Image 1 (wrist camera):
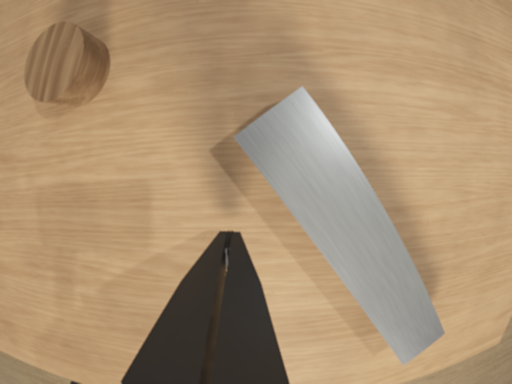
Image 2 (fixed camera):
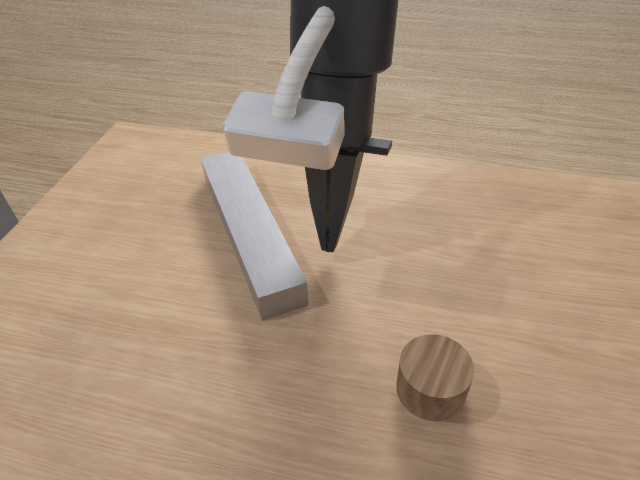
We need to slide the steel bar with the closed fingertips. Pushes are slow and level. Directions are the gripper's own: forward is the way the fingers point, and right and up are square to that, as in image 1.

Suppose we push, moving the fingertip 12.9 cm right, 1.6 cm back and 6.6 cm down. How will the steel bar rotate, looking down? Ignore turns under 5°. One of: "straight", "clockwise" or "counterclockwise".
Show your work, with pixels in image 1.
The push goes from (230, 239) to (407, 318).
In image 1, it goes mostly right.
The center of mass is at (366, 256).
The push's line passes below the center of mass.
Pushing right, below the center of mass, turns it counterclockwise.
Answer: counterclockwise
